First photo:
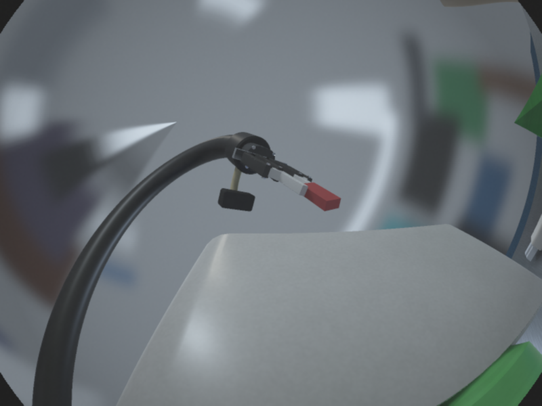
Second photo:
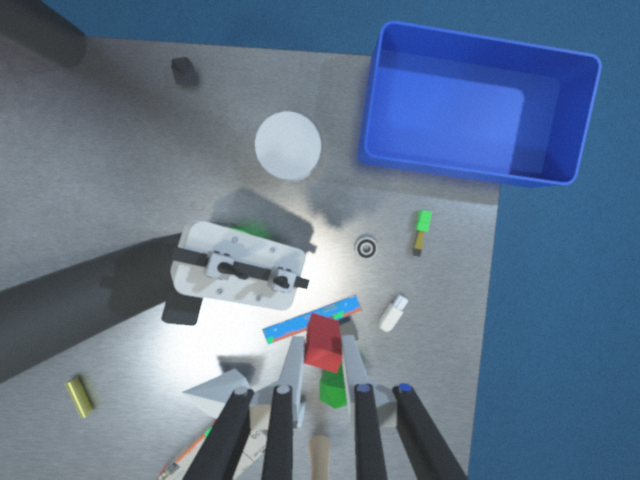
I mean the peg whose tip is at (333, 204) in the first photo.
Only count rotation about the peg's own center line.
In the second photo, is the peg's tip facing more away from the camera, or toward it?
away
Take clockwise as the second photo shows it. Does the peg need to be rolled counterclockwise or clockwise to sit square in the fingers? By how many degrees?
counterclockwise, 19°
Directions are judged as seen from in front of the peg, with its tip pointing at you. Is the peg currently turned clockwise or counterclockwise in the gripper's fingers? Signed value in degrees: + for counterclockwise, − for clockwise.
19
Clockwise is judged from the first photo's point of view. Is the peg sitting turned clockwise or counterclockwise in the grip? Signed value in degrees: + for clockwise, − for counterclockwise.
-19
